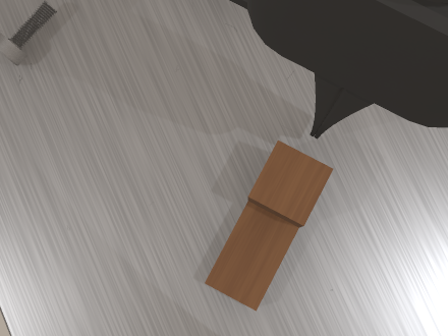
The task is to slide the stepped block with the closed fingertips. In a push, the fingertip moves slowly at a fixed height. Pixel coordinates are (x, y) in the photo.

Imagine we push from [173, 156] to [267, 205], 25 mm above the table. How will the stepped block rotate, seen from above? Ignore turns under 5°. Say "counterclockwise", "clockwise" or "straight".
straight
